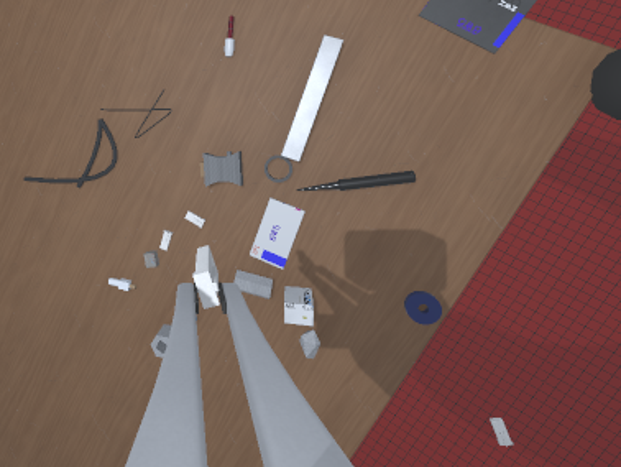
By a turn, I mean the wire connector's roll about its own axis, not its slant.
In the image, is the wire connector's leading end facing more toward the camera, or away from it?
away
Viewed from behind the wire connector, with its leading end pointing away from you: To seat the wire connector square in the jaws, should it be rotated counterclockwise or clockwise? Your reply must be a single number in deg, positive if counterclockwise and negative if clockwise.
-17
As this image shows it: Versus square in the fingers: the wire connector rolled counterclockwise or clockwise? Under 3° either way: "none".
counterclockwise
